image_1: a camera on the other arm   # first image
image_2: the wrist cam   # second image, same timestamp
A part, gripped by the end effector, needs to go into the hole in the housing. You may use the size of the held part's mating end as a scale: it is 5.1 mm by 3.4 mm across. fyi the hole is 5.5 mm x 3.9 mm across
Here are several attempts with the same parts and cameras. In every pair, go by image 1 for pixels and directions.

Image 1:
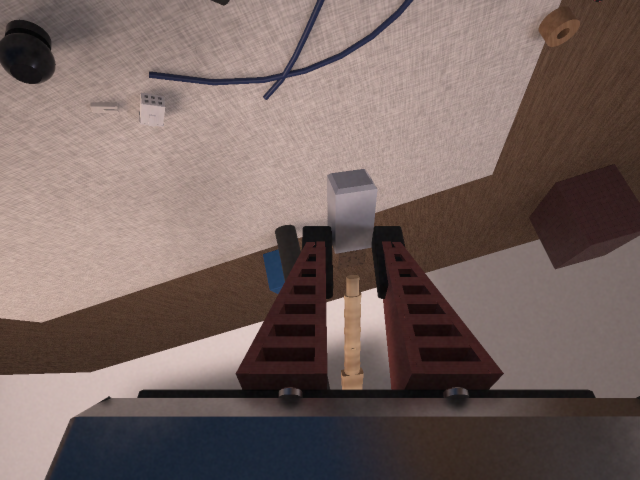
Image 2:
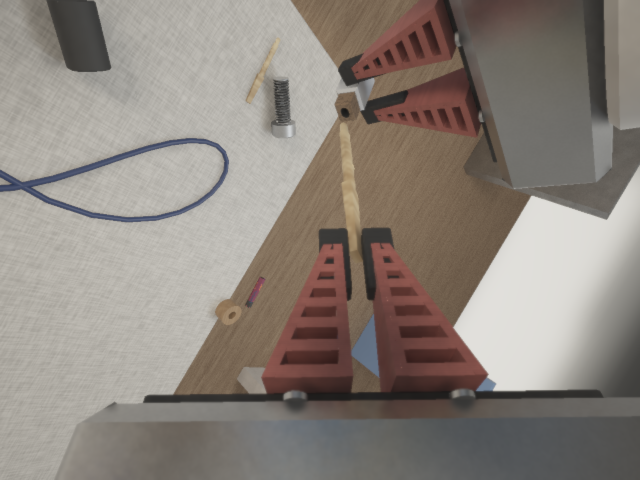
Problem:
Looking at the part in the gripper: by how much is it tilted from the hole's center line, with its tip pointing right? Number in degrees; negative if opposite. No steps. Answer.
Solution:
-2

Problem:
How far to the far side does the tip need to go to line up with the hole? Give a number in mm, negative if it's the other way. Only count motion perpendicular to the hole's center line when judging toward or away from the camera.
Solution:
0.7

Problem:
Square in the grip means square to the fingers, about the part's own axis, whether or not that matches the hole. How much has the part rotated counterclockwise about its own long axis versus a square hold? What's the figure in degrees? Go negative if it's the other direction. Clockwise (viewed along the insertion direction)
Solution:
21
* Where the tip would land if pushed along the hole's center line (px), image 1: x=353, y=261

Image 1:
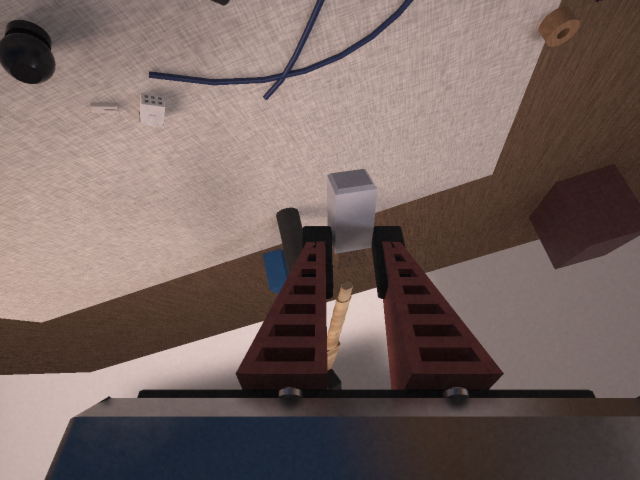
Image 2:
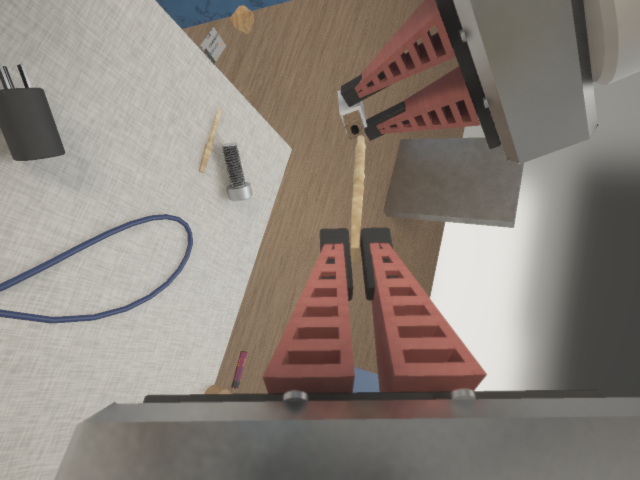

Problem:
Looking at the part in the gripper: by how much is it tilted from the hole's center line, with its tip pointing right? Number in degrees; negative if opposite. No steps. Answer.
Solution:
8

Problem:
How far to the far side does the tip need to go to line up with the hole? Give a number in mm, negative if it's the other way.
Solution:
2.7

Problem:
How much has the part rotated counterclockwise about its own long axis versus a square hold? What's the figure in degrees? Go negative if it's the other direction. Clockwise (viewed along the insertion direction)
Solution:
0
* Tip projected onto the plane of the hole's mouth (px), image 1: x=348, y=264

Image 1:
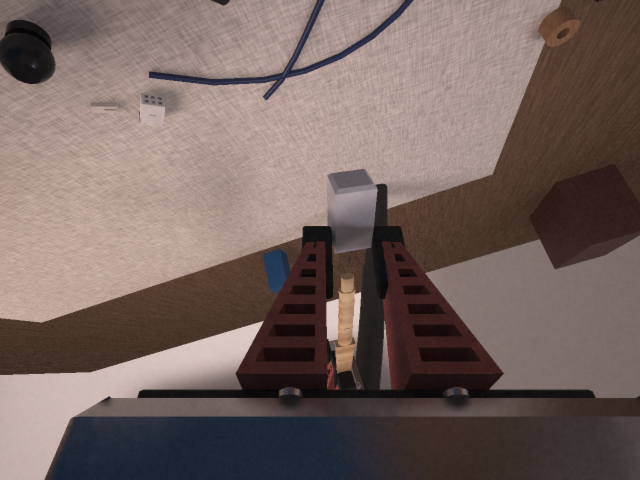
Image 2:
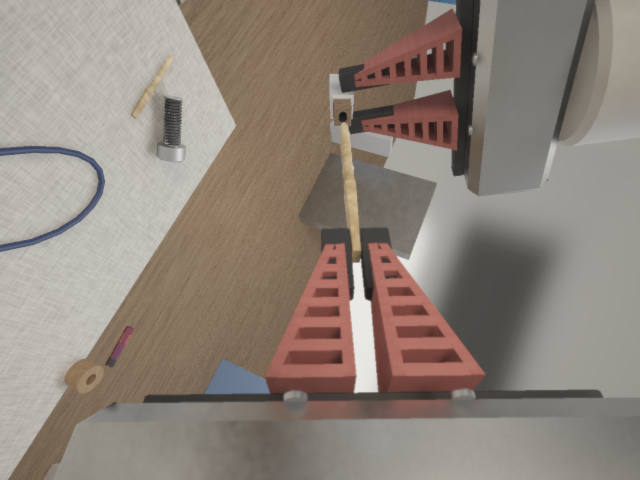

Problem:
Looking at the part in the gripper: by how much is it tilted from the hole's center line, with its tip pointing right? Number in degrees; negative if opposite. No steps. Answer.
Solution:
0

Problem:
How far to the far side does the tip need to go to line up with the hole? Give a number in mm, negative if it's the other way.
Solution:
0.0

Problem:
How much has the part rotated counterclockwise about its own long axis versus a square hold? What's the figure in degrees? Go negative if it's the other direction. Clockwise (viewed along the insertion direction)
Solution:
0
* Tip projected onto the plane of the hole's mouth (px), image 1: x=348, y=259

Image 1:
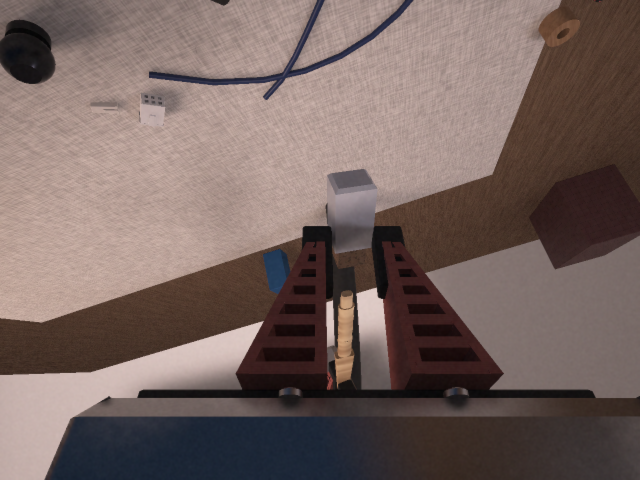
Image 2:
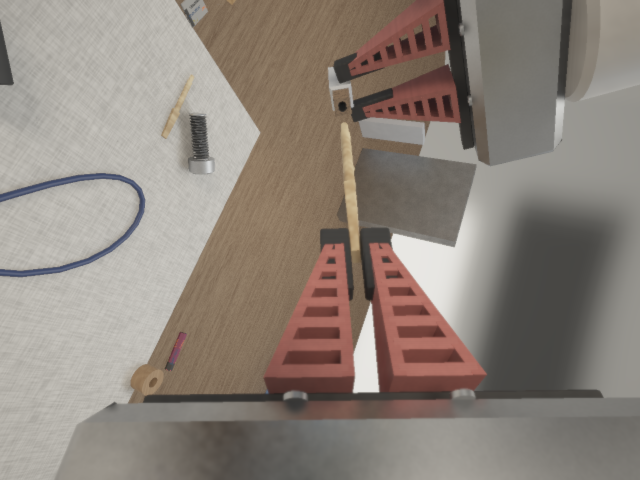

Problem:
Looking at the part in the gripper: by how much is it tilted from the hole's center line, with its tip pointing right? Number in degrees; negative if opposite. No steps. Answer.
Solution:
0

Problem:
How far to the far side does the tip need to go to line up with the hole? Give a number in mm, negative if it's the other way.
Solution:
0.0

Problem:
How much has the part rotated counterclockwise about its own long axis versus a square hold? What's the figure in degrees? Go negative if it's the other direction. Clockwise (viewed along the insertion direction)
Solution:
9
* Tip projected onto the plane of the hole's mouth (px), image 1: x=348, y=259
